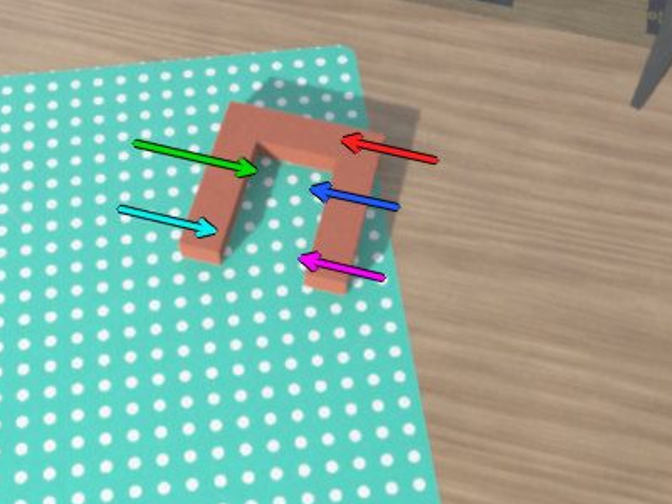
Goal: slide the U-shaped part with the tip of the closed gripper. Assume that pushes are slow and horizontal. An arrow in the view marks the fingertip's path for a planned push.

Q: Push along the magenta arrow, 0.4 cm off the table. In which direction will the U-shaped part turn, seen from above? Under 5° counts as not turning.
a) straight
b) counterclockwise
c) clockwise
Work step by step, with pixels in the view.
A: The push goes from (382, 277) to (302, 258).
In the view, it goes mostly left.
The center of mass is at (288, 183).
The push's line passes below the center of mass.
Pushing left, below the center of mass, turns it clockwise.
Answer: c
